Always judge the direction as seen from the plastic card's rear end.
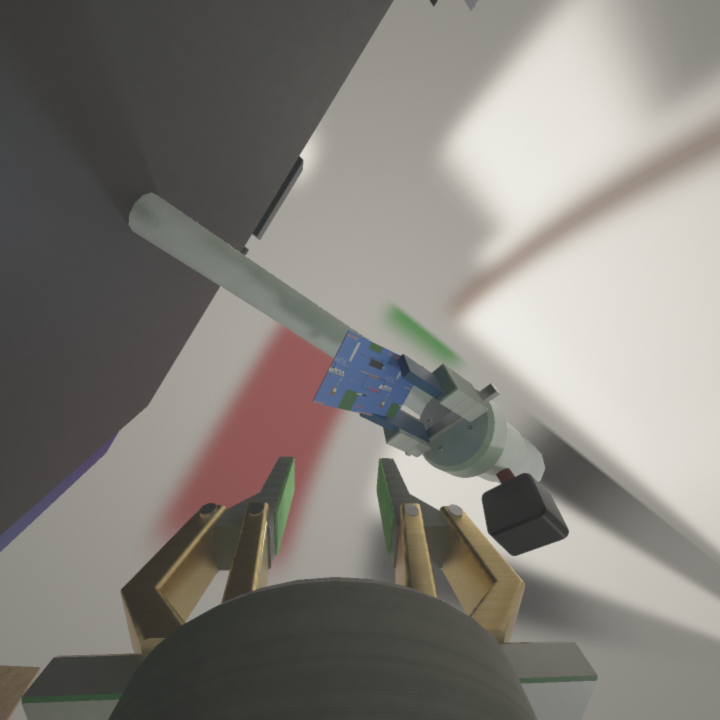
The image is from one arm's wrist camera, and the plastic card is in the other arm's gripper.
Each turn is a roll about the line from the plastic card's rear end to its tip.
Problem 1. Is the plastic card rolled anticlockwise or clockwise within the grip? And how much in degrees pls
clockwise, 24°
